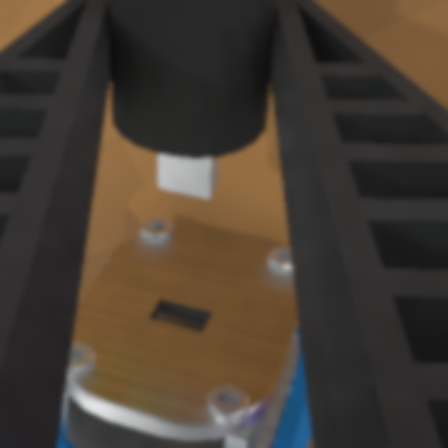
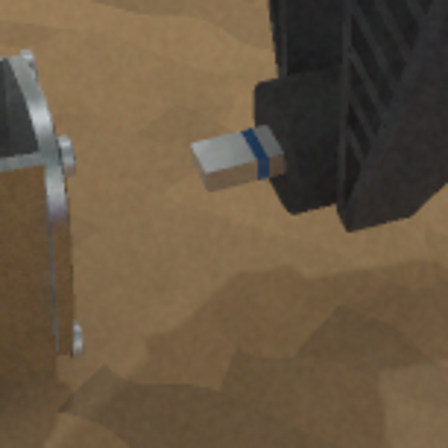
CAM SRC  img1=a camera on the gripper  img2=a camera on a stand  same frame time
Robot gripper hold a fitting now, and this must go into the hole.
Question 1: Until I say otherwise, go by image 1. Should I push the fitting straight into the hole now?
Not yet. Swing the fitting's rear end 5° farther from the camera, pivoting on its tip. Then guide it straight in.

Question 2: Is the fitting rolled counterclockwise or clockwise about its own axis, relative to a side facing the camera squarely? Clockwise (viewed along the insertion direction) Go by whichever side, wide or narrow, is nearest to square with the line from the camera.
clockwise

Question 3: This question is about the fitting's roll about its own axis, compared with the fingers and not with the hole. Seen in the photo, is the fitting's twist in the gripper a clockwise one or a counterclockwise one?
It's a clockwise twist.
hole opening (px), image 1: [180, 315]
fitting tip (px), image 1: [188, 186]
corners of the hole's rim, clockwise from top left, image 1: [159, 298], [212, 312], [202, 332], [148, 318]
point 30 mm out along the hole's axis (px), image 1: [187, 155]
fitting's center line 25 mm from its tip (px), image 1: [191, 38]
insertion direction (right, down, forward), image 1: [-0.04, 0.90, 0.43]
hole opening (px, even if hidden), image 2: [44, 194]
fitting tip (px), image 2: [198, 168]
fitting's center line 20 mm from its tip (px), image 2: [319, 137]
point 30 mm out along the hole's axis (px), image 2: [230, 161]
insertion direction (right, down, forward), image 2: [-0.97, 0.17, -0.19]
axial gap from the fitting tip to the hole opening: 25 mm
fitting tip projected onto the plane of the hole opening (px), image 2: [45, 195]
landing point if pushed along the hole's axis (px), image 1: [182, 315]
